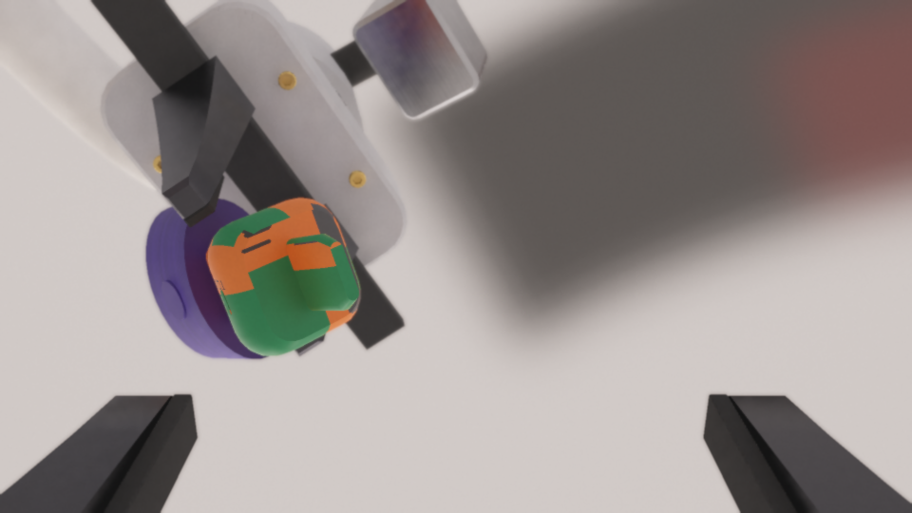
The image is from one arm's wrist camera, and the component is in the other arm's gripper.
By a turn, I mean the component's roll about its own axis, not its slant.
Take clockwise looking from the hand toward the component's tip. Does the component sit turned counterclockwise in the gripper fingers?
Yes

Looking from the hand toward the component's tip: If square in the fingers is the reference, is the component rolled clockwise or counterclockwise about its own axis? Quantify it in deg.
20° counterclockwise

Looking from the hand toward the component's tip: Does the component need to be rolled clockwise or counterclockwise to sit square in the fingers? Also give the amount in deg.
20° clockwise

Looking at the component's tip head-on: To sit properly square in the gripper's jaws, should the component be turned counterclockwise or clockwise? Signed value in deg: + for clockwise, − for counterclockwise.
-20
